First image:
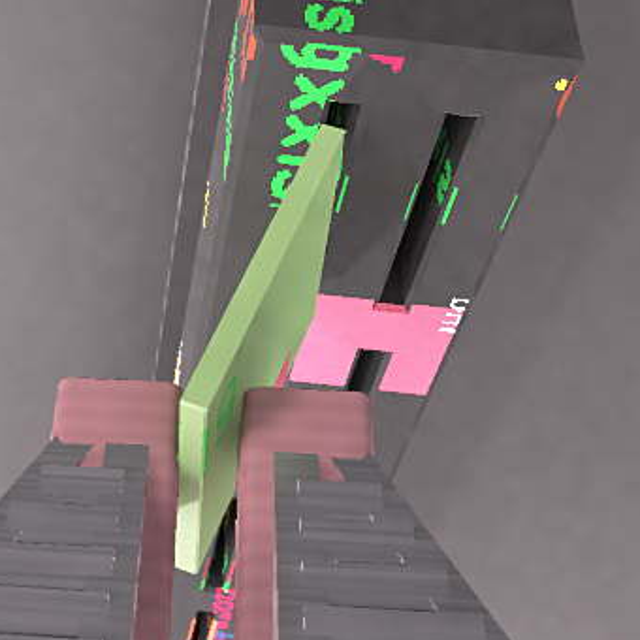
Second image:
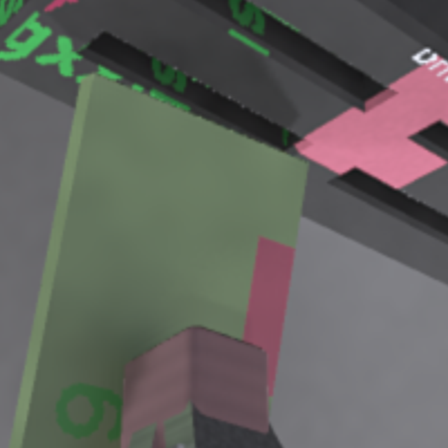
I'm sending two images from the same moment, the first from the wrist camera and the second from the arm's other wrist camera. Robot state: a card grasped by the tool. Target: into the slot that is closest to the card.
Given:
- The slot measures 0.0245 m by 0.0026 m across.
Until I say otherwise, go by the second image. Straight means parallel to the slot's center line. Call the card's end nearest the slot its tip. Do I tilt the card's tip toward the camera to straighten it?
No.

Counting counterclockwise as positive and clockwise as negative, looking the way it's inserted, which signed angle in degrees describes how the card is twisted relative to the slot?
5°

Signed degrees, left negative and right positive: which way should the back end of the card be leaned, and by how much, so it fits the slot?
+12°

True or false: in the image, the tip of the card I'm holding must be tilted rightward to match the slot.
False
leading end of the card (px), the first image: (318, 227)
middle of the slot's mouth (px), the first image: (317, 211)
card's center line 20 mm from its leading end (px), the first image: (242, 385)
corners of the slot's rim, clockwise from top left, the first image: (331, 105), (361, 109), (306, 299), (281, 296)
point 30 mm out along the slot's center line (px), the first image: (322, 479)
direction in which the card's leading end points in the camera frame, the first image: [0.40, -0.75, 0.53]
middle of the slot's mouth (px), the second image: (202, 101)
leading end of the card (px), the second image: (201, 121)
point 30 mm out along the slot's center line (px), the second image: (216, 416)
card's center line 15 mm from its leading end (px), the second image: (173, 284)
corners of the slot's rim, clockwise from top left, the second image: (84, 52), (104, 36), (305, 144), (285, 156)
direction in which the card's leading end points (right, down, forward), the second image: [0.17, -0.97, 0.16]
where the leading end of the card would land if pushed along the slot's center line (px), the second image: (201, 100)
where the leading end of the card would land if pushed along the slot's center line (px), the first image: (318, 209)

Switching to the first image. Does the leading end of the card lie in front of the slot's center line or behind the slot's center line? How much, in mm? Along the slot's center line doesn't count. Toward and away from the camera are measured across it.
0.2 mm in front

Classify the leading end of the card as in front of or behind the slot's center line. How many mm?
0.2 mm in front
